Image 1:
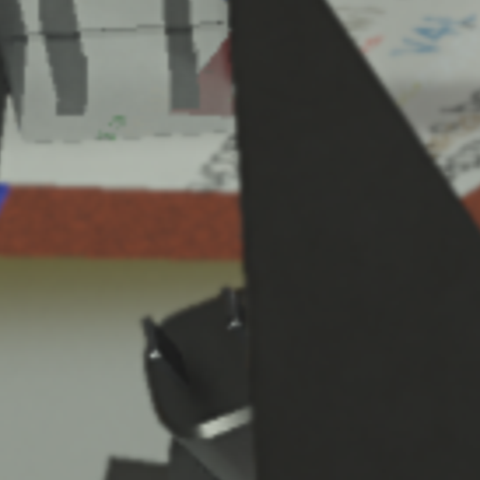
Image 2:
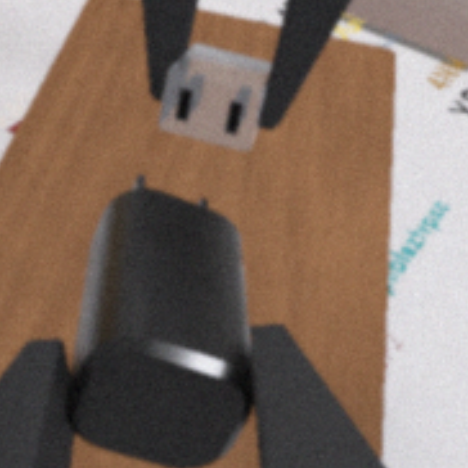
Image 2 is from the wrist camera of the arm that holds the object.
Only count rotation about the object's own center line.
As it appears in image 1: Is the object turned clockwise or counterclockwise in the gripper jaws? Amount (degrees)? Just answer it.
counterclockwise, 27°
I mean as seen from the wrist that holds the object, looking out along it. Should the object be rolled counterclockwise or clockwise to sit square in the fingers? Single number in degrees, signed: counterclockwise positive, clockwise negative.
27
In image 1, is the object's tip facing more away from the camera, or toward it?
toward
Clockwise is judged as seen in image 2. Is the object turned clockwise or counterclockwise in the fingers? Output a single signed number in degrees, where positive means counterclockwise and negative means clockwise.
-27
